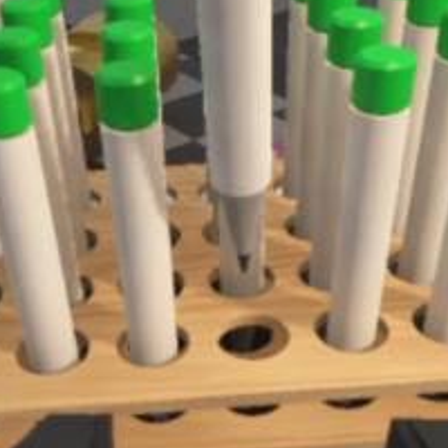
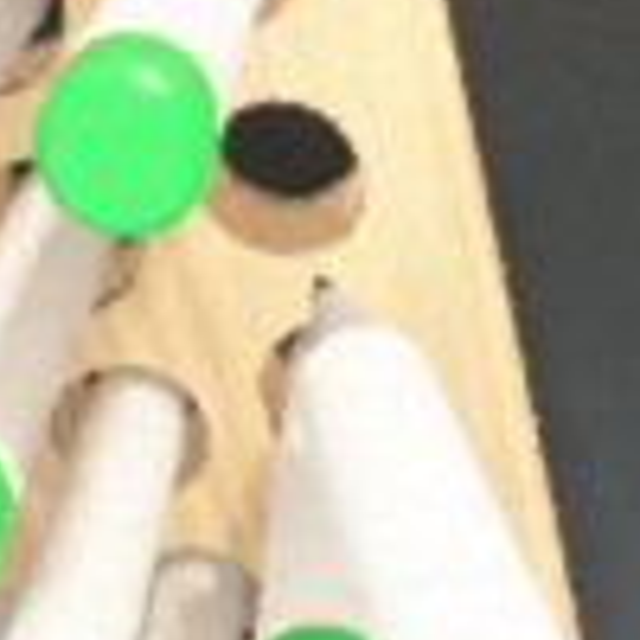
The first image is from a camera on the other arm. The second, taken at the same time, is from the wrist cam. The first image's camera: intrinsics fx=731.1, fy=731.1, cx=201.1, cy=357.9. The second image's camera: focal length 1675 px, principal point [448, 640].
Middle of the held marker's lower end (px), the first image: [244, 270]
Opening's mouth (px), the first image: [252, 335]
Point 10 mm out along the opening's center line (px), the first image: [252, 303]
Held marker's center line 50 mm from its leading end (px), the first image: [236, 62]
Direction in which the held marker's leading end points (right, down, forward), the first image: [0.07, 0.62, 0.78]
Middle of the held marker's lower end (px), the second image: [319, 279]
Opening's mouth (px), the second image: [279, 187]
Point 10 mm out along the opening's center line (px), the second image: [273, 218]
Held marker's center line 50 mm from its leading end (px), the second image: [419, 536]
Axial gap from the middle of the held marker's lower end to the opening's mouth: 22.7 mm
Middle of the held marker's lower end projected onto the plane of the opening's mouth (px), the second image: [326, 201]
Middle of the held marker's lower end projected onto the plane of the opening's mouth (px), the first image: [243, 347]
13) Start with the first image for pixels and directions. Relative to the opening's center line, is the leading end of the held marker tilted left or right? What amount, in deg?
Right, 2°
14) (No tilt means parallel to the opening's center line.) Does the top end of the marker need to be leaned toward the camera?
No
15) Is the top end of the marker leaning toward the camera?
Yes
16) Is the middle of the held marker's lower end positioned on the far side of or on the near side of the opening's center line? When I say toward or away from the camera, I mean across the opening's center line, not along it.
Near side
